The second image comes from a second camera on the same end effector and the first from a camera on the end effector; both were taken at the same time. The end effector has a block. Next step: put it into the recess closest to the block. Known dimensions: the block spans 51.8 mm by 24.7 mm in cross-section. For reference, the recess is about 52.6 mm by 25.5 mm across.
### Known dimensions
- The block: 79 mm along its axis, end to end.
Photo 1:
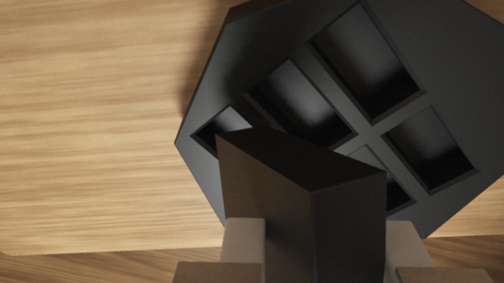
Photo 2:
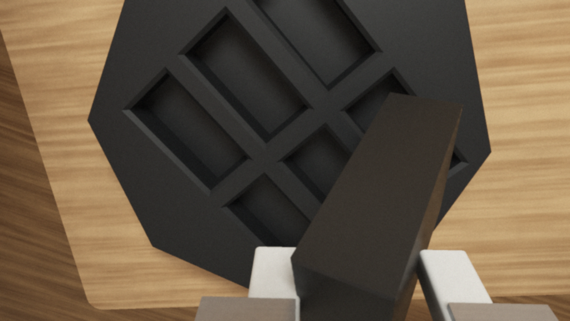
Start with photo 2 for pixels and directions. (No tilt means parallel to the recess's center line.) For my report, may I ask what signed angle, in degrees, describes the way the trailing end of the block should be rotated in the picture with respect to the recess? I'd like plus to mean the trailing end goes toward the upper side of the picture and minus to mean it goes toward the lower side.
+21°
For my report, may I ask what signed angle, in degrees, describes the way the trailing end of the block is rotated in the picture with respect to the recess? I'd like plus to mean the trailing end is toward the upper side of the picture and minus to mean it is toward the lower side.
-21°
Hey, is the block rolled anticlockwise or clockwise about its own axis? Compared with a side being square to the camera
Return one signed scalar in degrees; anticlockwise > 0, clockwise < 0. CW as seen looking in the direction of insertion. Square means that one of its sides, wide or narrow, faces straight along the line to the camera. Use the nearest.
11
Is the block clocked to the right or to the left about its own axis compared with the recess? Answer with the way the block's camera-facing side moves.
right
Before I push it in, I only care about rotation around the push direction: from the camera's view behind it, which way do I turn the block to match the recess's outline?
Counterclockwise
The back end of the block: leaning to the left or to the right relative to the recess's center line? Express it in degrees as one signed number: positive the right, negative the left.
-25
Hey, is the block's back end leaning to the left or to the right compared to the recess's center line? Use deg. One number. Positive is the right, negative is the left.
-25
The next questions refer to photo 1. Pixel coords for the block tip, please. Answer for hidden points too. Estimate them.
x=245, y=181
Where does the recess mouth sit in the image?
x=246, y=153
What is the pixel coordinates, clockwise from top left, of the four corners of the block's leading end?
x=216, y=134, x=263, y=126, x=270, y=221, x=228, y=234
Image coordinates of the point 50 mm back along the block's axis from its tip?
x=298, y=224
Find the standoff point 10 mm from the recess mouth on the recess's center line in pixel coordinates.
x=246, y=165
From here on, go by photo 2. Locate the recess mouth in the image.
x=404, y=138
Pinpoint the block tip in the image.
x=417, y=154
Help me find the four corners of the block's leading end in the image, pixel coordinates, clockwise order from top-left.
x=392, y=93, x=461, y=104, x=439, y=206, x=384, y=191
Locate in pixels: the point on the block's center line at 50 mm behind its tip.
x=376, y=250
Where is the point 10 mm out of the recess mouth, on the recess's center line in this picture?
x=410, y=144
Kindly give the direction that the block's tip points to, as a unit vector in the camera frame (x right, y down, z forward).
[0.47, -0.61, 0.64]
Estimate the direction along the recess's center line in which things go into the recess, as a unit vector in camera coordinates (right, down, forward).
[0.06, -0.34, 0.94]
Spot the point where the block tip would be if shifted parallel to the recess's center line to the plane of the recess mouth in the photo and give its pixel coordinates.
x=404, y=138
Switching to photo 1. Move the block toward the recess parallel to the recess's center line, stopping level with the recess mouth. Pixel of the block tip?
x=247, y=153
